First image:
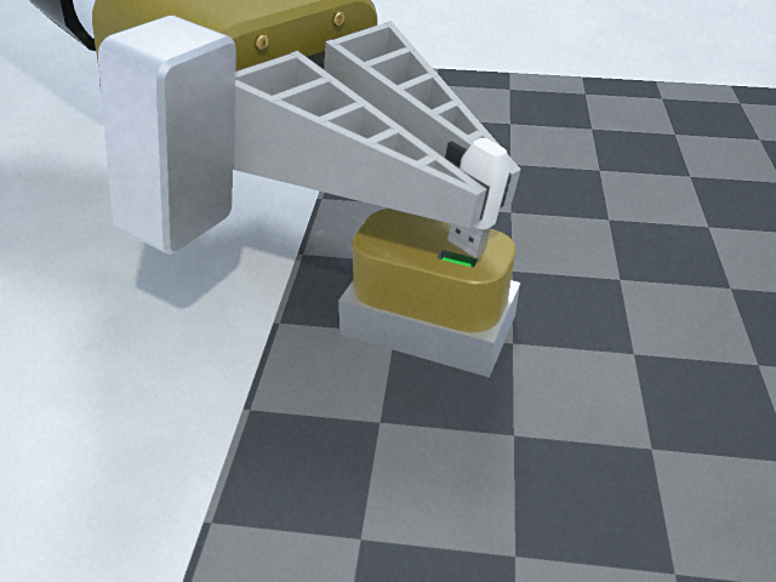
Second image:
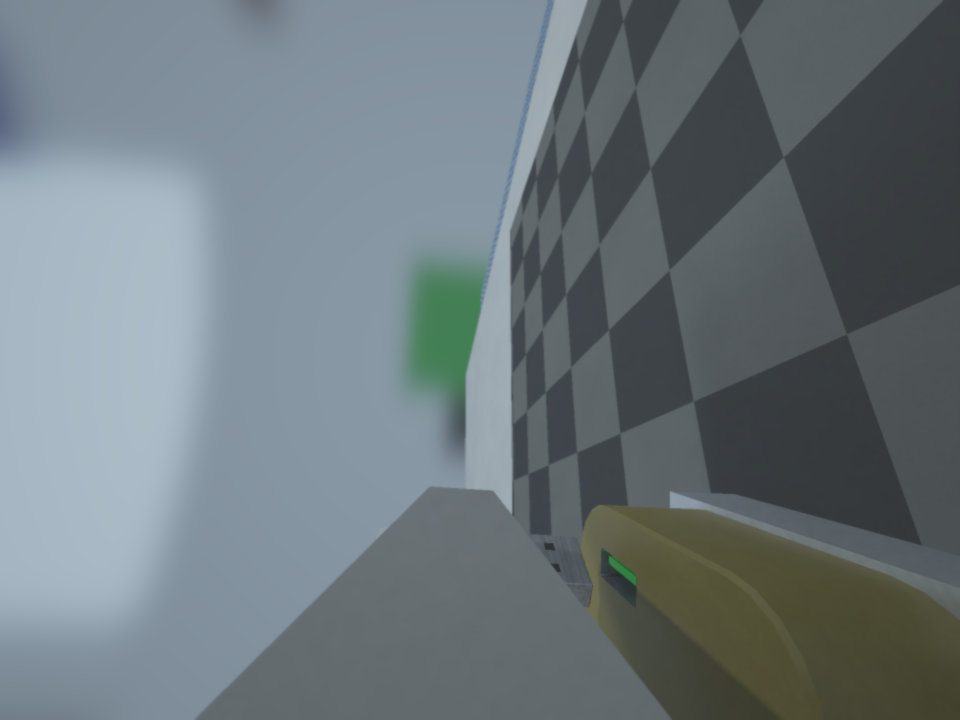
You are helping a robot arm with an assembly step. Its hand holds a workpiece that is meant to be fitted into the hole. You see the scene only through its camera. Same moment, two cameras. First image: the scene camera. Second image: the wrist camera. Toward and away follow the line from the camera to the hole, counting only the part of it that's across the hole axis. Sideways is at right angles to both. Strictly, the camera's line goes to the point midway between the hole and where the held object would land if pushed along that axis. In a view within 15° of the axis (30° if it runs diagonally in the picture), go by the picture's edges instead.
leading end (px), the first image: (465, 246)
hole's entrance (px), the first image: (457, 258)
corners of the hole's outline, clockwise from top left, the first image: (441, 249), (478, 258), (474, 267), (436, 258)
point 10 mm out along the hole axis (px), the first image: (459, 233)
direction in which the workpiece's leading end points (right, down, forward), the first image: [-0.12, 0.74, 0.67]
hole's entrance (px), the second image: (617, 575)
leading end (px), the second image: (582, 569)
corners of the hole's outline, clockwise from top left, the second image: (601, 547), (636, 574), (636, 609), (600, 576)
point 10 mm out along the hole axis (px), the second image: (561, 574)
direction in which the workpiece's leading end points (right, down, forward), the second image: [1.00, 0.07, -0.01]
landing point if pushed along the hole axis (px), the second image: (611, 570)
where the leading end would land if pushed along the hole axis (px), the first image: (464, 260)
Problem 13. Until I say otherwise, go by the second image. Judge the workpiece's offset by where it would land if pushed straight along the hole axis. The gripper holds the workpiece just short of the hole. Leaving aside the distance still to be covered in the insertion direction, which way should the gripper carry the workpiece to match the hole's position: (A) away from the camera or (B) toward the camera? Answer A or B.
B
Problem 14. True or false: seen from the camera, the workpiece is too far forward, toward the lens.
False
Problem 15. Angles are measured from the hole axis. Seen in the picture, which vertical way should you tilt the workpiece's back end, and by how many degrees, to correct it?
Down, 2°
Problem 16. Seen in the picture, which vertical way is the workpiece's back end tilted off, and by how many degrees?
Up, 2°
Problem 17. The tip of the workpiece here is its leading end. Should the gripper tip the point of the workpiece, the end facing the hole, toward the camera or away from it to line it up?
Away from it
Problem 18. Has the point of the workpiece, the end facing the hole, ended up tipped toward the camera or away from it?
Toward the camera
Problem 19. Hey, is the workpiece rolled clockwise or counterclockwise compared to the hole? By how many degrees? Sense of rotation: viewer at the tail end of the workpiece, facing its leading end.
clockwise, 21°
